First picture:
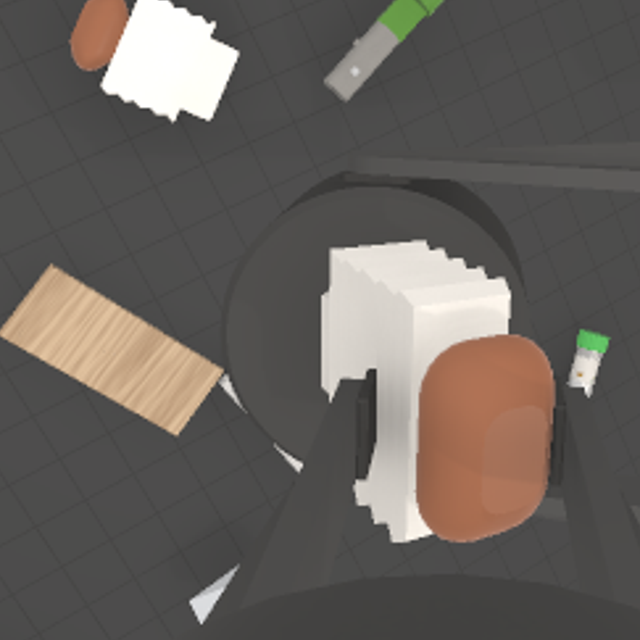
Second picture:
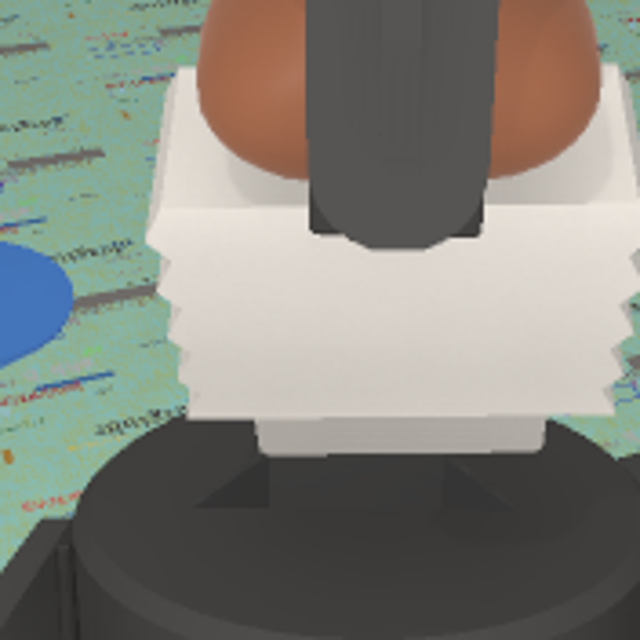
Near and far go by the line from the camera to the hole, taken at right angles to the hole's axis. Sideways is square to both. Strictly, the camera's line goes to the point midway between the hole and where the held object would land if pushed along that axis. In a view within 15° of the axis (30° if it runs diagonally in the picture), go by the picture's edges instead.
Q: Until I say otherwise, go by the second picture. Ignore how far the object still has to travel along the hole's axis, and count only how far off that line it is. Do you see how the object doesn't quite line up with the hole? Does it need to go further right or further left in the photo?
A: It needs to go further left.
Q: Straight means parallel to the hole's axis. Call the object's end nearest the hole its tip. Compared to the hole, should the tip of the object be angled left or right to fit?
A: Left.
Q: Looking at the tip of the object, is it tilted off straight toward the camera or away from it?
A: Away
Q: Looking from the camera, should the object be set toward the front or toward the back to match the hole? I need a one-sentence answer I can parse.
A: It should be set toward the front.
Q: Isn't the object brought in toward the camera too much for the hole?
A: No
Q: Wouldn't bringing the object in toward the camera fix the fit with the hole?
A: Yes
